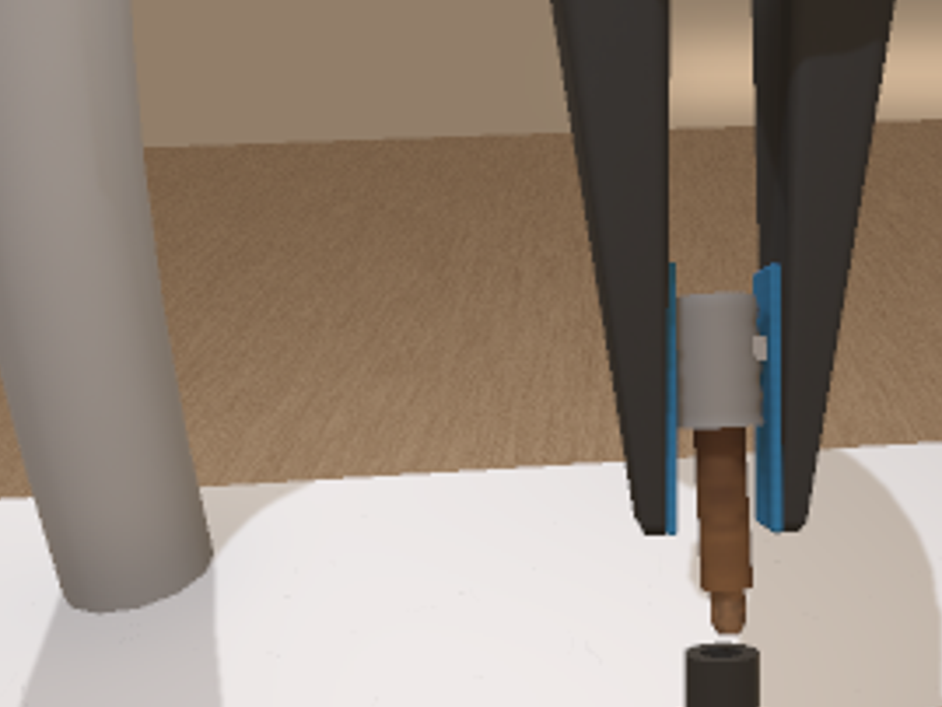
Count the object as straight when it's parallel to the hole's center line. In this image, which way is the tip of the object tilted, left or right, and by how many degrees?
Right, 3 degrees

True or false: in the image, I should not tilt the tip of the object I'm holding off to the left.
False

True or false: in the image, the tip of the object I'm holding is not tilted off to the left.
True

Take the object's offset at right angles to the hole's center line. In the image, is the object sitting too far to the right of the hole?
Yes
